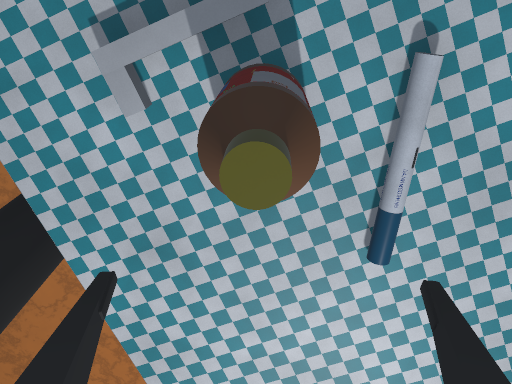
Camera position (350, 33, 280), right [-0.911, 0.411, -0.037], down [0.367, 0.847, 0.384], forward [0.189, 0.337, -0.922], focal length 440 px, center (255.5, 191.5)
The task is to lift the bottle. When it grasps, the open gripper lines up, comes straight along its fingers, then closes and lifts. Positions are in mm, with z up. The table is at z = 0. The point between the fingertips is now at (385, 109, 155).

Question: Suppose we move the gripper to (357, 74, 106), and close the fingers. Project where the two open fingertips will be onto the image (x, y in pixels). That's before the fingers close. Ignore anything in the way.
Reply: (170, 113) and (427, 118)

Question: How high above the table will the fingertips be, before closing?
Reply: 106 mm

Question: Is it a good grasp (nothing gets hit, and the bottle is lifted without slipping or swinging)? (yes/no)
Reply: no

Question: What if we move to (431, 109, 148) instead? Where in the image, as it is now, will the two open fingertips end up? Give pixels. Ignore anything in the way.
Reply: (18, 304) and (292, 313)
